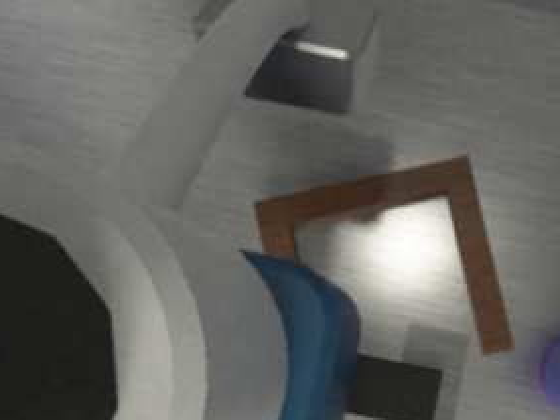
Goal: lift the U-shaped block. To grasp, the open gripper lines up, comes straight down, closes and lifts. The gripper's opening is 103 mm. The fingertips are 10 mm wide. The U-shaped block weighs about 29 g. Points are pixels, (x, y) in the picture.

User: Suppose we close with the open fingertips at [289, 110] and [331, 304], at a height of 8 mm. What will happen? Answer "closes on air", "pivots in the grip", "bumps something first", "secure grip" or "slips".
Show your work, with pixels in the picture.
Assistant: Way in: clear.
The fingers overlap it by 4 mm from their tips.
Width at the pads: 14 mm
Once gripped, the pads press on it head-on.
Weight: about 29 g
Center of mass: [378, 252], 42 mm horizontally from the middle of where it's gripped
The pads can hold that.
Answer: secure grip
